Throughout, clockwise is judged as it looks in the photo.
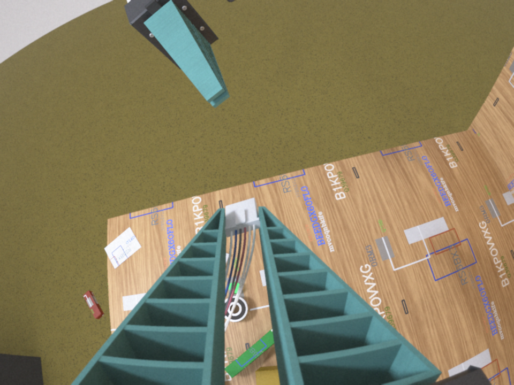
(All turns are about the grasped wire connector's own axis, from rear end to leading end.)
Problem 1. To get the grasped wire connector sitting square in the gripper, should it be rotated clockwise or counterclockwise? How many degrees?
clockwise, 16°
